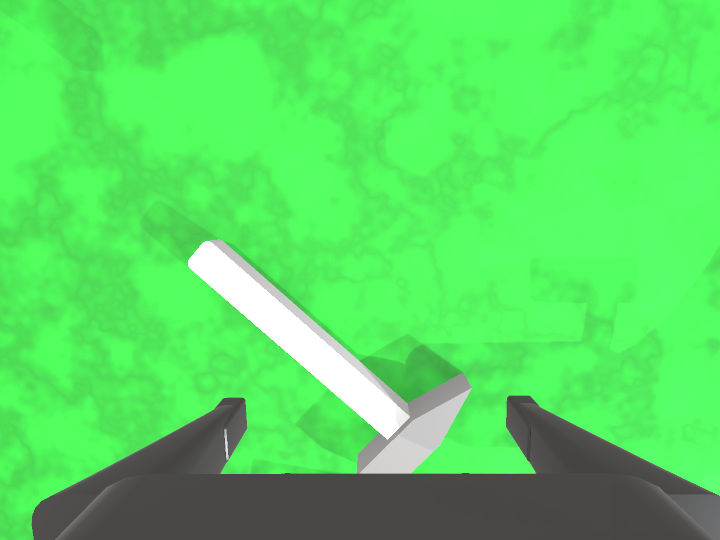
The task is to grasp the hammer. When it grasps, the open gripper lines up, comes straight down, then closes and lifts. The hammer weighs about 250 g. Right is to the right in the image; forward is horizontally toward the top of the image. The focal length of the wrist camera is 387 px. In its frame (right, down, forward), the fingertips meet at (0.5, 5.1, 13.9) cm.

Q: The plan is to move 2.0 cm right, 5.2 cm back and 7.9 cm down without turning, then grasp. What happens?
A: It's held firmly, and lifts cleanly.

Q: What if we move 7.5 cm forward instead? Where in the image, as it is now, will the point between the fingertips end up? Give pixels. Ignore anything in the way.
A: (376, 201)

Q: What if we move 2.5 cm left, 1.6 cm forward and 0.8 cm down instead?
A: (307, 360)

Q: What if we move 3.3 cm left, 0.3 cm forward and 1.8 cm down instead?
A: (292, 383)
